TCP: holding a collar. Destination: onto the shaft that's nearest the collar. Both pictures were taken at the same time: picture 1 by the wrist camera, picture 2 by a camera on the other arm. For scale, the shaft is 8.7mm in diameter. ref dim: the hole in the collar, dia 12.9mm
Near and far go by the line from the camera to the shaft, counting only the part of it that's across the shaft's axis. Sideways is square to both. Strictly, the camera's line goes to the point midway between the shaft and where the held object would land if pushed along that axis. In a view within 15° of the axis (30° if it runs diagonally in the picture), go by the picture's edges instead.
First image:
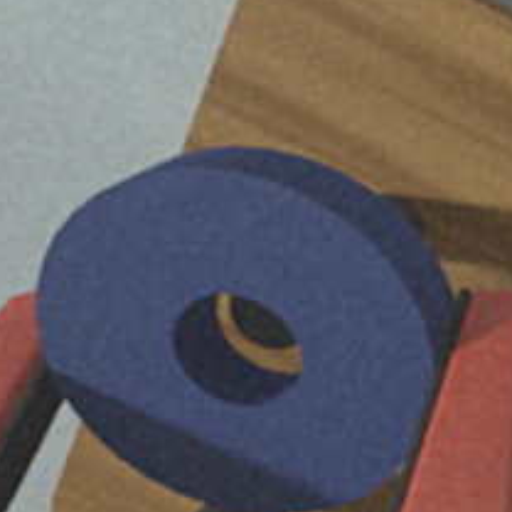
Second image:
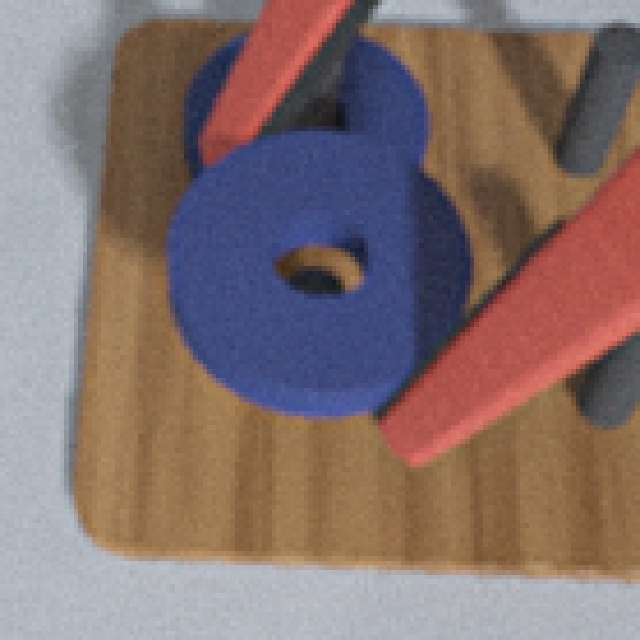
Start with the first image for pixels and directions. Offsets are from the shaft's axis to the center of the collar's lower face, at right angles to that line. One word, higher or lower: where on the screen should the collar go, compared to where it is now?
higher
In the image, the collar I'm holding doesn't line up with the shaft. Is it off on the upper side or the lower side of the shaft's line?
lower
